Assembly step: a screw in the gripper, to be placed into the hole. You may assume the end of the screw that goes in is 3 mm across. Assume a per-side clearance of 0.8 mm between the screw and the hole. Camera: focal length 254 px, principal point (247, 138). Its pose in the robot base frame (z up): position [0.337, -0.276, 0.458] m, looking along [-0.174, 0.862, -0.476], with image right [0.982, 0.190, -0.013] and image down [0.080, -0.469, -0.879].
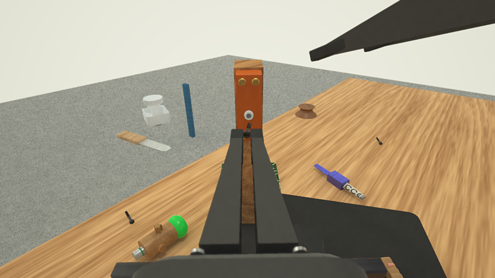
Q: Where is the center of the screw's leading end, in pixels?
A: (249, 124)
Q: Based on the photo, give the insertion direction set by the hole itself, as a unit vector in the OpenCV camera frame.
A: [-0.01, -0.48, 0.88]
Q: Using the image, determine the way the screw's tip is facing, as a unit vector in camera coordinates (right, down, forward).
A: [0.10, -0.41, 0.91]
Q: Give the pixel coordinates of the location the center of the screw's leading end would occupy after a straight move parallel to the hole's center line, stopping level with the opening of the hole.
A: (249, 120)
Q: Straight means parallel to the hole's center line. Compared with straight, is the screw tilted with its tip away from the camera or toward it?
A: It's tilted with its tip away from the camera.
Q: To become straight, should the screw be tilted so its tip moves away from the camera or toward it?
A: It should be tilted so its tip moves toward the camera.
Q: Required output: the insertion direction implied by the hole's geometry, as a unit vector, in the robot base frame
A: [-0.20, 0.98, 0.00]
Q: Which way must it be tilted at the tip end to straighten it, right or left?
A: left
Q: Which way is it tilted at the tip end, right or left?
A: right
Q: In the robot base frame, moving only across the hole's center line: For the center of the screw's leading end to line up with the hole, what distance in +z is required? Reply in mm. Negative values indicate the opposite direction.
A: +4.1
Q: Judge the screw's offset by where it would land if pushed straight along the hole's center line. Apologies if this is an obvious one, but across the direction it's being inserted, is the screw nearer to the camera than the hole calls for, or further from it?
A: further
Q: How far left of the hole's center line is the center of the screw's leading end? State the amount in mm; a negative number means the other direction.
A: -0.2
